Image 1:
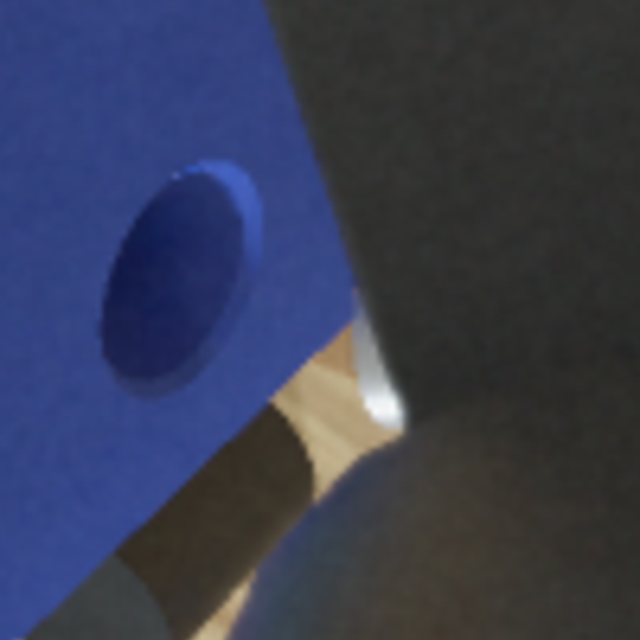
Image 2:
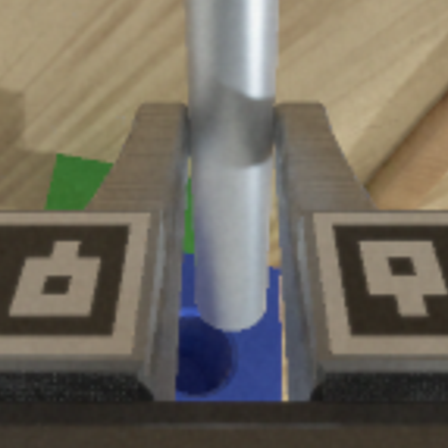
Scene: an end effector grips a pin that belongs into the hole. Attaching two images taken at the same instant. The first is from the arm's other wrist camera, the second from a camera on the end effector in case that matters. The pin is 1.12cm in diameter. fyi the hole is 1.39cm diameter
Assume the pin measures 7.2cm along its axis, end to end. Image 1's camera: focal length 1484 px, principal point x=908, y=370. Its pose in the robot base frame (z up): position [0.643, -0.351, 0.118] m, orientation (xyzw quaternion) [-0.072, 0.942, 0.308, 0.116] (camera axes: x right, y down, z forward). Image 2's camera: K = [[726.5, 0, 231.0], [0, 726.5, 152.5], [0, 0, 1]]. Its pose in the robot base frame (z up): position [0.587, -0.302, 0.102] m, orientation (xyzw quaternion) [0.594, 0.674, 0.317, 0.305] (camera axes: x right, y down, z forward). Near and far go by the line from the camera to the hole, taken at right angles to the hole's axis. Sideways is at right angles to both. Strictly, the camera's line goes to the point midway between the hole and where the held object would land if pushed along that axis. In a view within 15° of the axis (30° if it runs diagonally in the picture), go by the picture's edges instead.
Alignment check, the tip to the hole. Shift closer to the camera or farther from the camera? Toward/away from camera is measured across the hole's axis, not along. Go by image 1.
Closer

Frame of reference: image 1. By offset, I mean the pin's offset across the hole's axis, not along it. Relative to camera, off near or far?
Far

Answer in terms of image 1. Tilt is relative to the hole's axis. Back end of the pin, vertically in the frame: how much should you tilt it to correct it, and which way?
21°, down
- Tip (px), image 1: x=388, y=343
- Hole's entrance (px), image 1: x=187, y=281
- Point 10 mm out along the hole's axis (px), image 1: x=333, y=332
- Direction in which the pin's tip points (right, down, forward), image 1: [-1.00, 0.04, 0.03]
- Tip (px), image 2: x=231, y=302
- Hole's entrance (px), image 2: x=194, y=351
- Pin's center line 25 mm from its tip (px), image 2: x=231, y=182
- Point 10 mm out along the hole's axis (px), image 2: x=207, y=327
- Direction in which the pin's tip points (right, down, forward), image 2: [0.00, 0.80, 0.60]
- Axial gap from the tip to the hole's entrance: 11.2 mm
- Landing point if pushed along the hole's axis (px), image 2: x=214, y=330
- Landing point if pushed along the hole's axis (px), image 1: x=234, y=288
